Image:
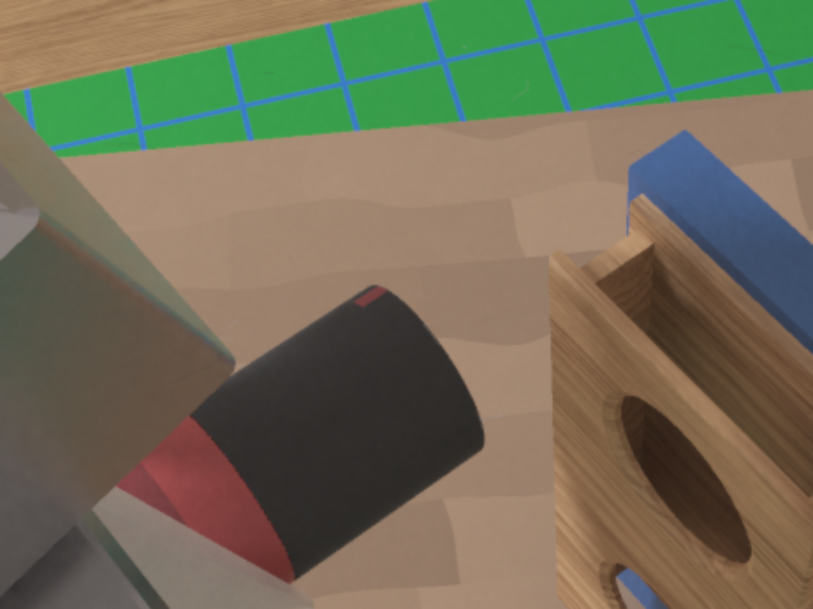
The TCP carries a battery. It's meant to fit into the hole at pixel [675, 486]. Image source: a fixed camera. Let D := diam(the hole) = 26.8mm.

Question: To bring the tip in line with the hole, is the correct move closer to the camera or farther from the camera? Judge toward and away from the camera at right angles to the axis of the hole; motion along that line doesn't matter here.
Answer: closer
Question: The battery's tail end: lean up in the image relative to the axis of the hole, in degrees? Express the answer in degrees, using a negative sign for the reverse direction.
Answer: 0.0
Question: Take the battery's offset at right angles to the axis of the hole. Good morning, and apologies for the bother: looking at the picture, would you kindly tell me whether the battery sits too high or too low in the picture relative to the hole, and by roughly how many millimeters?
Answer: Too high, by 31 mm
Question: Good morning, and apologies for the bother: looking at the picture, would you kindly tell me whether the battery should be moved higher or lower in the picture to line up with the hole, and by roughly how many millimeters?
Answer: Lower, by 31 mm
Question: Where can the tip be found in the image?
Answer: [426, 367]
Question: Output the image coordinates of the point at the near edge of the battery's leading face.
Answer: [444, 346]
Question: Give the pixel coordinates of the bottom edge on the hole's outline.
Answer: [735, 571]
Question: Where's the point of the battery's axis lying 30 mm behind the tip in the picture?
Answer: [234, 497]
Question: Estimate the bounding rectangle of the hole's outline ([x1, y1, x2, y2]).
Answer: [609, 400, 745, 571]
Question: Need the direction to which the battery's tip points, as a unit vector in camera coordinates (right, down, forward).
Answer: [0.79, -0.53, 0.31]
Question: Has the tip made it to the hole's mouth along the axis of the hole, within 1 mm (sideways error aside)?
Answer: no
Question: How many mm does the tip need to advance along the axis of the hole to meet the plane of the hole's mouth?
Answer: 16 mm
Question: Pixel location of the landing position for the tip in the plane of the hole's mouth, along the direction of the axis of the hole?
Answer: [524, 301]
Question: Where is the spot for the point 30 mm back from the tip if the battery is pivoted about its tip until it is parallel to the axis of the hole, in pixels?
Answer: [234, 497]
